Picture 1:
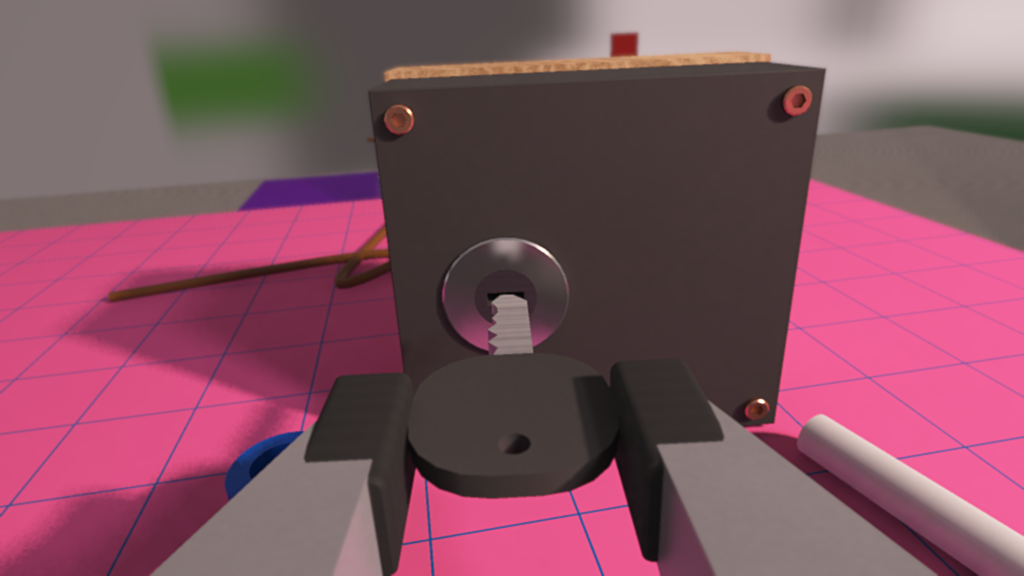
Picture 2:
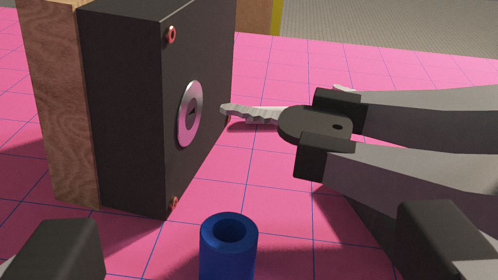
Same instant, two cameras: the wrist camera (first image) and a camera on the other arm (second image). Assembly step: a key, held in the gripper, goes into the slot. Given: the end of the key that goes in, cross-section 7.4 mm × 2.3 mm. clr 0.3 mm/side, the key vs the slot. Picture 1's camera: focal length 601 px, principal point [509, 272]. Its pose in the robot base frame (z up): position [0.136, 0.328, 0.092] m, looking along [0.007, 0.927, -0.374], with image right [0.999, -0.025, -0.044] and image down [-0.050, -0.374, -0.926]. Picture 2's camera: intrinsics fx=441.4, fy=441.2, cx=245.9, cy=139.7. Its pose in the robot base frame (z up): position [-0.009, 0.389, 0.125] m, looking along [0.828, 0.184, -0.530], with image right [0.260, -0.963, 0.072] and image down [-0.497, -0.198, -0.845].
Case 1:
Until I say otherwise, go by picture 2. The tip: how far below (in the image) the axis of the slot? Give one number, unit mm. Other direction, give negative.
-4.5

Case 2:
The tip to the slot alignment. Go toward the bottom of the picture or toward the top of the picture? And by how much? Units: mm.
4.5 mm down

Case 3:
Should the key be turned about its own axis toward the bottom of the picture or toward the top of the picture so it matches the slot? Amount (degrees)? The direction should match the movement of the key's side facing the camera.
0 degrees

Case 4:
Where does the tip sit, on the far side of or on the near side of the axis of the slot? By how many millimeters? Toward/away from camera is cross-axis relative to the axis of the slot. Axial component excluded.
2.3 mm to the near side

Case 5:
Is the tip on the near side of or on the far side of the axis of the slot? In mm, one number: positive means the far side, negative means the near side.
-2.3
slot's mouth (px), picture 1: [505, 298]
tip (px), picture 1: [506, 300]
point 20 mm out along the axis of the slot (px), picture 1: [508, 343]
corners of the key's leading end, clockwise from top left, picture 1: [500, 295], [512, 294], [512, 305], [501, 306]
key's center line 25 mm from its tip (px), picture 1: [510, 369]
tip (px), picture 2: [220, 108]
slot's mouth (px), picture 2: [191, 113]
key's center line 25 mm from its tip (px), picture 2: [283, 120]
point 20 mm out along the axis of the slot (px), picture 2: [239, 123]
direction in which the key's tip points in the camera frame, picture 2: [-0.96, -0.20, 0.18]
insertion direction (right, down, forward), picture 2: [-0.96, -0.20, 0.18]
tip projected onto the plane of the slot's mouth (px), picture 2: [191, 102]
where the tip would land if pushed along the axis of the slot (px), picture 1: [505, 276]
